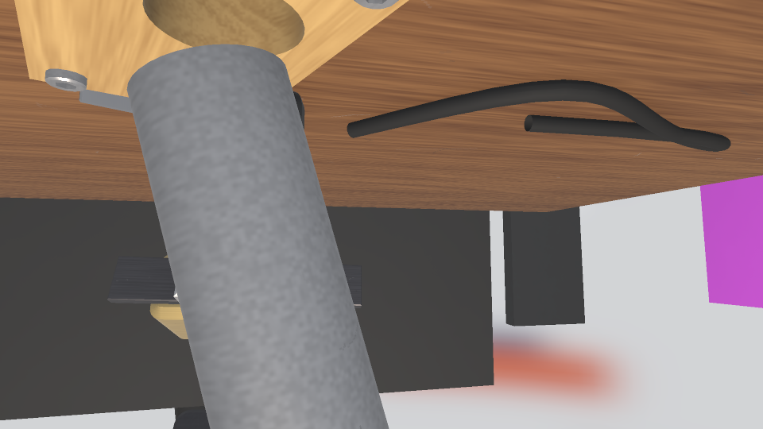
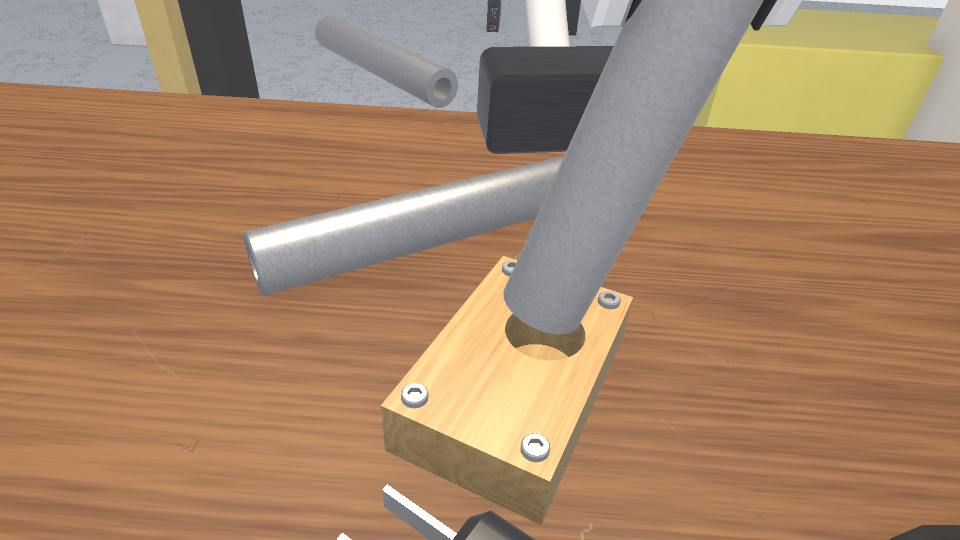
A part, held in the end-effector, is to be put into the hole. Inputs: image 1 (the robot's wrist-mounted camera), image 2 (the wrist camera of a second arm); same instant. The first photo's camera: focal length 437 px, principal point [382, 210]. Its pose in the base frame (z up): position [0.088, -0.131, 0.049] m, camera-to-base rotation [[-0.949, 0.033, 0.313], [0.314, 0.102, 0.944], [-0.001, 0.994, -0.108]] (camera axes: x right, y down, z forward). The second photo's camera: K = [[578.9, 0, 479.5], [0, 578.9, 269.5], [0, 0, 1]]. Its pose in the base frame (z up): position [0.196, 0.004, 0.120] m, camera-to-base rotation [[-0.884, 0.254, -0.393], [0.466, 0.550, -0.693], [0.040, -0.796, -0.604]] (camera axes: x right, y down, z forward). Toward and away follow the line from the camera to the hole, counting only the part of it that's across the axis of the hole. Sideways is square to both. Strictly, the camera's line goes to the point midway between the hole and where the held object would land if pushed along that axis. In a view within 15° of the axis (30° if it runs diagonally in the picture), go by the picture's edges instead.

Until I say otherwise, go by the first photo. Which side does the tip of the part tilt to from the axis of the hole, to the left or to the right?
Left

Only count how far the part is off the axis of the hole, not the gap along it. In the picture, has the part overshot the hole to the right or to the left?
It has overshot to the left.

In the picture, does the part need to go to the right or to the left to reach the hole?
It needs to go to the right.
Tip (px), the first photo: [212, 85]
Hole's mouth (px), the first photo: [228, 23]
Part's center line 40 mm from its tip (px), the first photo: [289, 375]
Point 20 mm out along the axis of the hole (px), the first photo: [222, 164]
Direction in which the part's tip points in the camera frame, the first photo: [-0.28, -0.95, 0.09]
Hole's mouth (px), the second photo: [545, 331]
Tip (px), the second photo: [542, 305]
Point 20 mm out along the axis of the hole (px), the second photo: [554, 270]
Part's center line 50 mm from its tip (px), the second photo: [634, 122]
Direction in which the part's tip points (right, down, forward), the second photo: [-0.32, 0.78, 0.54]
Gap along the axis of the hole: 9.0 mm
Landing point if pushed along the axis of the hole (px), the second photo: [538, 331]
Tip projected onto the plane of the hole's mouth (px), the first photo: [215, 23]
